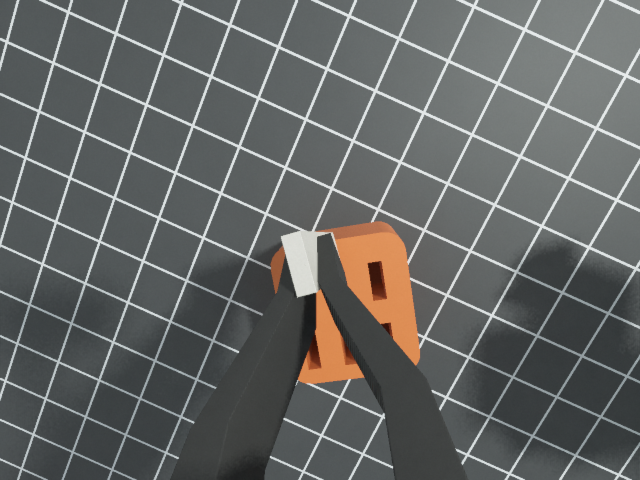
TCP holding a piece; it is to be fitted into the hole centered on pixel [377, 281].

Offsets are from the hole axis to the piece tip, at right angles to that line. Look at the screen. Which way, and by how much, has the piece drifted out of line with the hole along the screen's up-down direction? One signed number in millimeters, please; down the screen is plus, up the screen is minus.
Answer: -15.6 mm
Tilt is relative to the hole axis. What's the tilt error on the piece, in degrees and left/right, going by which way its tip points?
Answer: 5.3° right
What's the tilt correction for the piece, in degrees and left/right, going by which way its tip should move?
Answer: 5.3° left
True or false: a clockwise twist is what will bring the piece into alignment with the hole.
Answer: True
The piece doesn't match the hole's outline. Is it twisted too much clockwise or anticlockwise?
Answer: anticlockwise
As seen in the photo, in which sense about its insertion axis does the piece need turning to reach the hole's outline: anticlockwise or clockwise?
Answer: clockwise
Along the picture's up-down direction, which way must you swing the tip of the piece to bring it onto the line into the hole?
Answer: Upward
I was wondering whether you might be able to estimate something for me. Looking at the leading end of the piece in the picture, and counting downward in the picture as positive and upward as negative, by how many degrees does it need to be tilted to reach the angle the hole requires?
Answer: -8.9°
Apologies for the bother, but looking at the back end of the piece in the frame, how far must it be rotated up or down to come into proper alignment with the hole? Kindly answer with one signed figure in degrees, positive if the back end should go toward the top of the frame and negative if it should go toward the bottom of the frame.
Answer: -8.9°
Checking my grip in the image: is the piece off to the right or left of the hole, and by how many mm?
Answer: Left, 24.4 mm
